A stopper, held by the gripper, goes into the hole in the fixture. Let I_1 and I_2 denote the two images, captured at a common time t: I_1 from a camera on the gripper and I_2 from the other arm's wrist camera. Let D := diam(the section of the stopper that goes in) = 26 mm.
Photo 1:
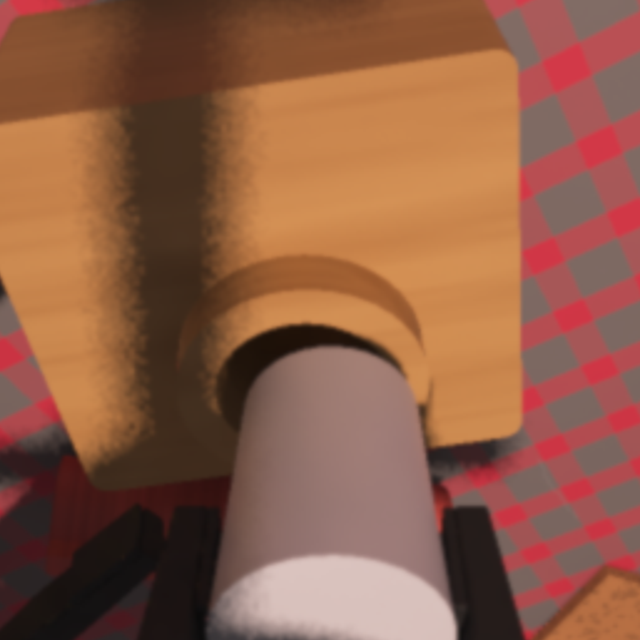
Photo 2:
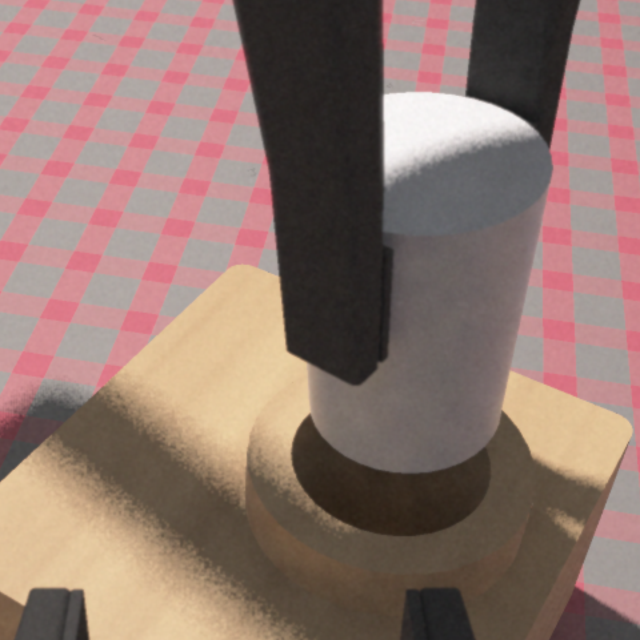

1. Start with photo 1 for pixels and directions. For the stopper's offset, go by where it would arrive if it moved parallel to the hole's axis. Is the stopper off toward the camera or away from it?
toward

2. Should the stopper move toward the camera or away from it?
away

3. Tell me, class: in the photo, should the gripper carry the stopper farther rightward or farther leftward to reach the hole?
It should carry it farther leftward.

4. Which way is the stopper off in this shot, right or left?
It's off to the right.

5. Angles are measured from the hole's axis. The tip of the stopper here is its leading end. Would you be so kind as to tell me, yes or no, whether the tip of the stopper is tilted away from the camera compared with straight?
Yes

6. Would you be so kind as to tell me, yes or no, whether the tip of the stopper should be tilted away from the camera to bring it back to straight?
No

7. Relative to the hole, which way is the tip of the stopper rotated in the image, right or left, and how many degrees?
Right, 3 degrees

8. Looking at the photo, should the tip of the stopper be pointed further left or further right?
It should be pointed further left.
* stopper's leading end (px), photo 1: (331, 415)
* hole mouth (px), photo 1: (303, 391)
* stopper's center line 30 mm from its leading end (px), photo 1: (331, 586)
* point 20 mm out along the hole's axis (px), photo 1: (309, 494)
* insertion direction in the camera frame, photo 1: [-0.06, -0.62, 0.78]
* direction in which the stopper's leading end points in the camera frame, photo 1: [0.00, -0.58, 0.81]
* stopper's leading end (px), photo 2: (404, 401)
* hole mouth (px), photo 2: (390, 457)
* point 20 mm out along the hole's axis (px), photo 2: (410, 343)
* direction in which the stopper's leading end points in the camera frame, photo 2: [0.05, 0.73, 0.69]
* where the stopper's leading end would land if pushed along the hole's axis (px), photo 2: (397, 437)
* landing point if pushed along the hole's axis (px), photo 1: (328, 383)

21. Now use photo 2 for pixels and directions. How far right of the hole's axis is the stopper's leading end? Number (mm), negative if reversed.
0.5

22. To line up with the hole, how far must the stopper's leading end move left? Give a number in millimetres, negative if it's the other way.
0.5
